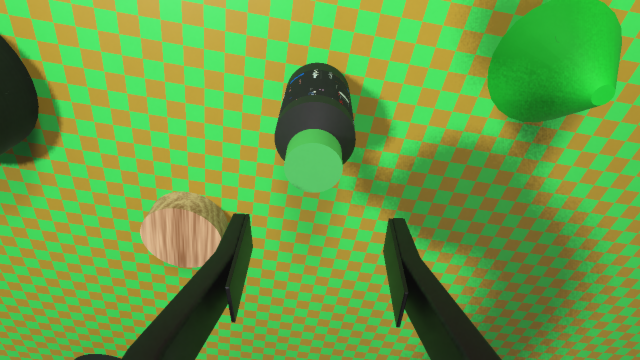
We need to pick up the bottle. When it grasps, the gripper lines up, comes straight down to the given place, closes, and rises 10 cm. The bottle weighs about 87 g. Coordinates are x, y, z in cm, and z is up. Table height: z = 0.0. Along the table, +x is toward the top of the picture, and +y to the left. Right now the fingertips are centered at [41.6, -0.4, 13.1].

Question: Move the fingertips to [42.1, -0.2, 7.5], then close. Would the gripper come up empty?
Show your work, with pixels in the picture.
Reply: Open fingertips: [263, 151] and [367, 154]
Their height above the table: 7.5 cm
Way in: clear.
The fingers overlap it by 2.0 cm from their tips.
Width at the pads: 3.2 cm
Once gripped, the pads press on it about 30° from head-on.
Weight: about 87 g
Center of mass: [316, 120], 0.3 cm horizontally from the middle of where it's gripped
The pads can hold that.
Answer: No.
